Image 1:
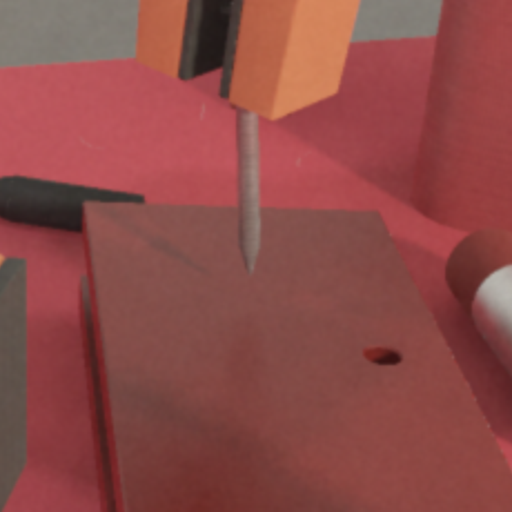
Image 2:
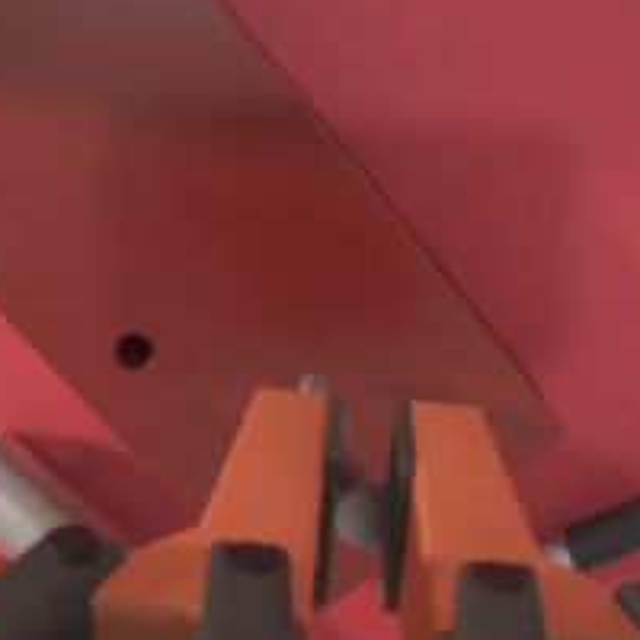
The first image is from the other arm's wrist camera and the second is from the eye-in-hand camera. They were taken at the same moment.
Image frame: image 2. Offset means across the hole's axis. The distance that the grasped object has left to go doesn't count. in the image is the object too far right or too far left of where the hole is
too far right

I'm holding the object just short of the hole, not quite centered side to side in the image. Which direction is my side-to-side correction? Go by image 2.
Leftward.

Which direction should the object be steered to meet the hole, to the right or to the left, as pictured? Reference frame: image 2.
It should be steered to the left.

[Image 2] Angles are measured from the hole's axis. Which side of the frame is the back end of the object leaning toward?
Right

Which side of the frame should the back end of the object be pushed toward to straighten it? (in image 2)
Left
